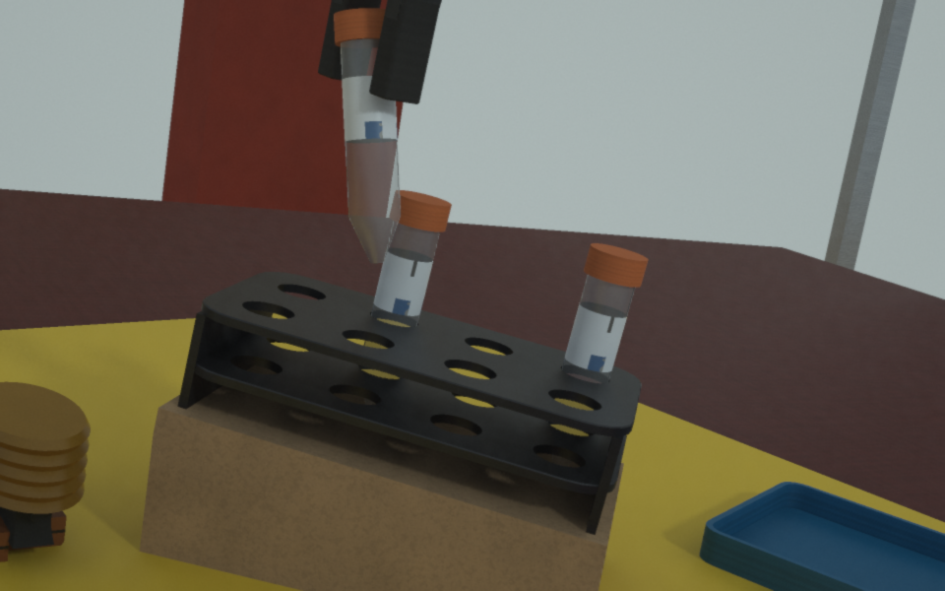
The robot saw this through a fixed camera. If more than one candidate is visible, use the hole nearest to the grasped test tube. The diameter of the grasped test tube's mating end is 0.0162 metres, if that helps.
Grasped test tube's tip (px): [377, 263]
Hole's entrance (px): [368, 339]
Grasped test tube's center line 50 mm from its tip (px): [369, 101]
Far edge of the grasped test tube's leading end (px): [377, 263]
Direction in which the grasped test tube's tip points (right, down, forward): [0.04, 1.00, 0.04]
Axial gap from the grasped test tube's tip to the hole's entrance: 24.3 mm
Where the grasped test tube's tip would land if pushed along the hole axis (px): [359, 336]
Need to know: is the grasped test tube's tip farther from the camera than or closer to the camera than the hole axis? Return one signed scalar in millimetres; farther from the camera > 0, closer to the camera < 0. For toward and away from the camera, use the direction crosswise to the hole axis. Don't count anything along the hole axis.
0.4
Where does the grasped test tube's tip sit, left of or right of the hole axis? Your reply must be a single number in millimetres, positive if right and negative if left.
-2.8
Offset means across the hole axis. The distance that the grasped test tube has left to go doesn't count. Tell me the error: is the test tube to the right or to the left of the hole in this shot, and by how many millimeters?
To the left, 2.8 millimeters
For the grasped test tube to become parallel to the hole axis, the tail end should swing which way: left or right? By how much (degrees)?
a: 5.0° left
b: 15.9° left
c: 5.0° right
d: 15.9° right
d
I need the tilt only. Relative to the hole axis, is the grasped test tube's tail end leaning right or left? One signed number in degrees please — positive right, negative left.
-15.9
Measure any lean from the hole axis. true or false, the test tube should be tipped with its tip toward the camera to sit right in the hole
false
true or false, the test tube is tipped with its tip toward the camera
true
